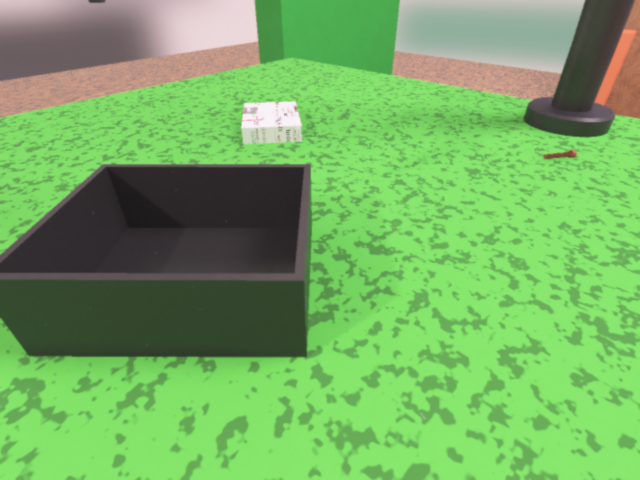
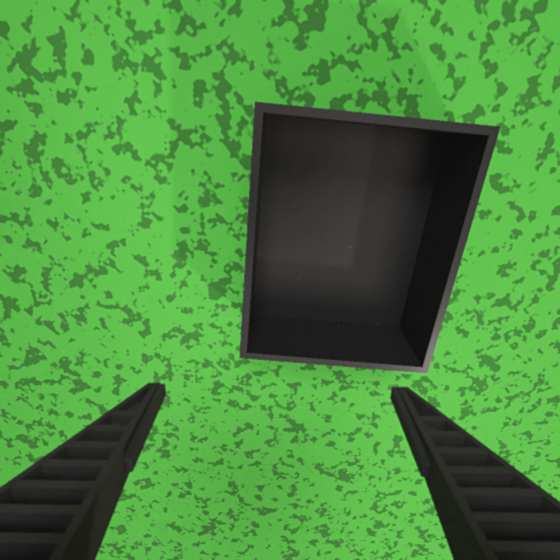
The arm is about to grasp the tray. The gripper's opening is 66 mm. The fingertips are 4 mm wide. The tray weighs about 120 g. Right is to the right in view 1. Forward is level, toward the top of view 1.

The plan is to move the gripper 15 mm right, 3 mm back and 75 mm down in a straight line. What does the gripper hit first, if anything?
Nothing
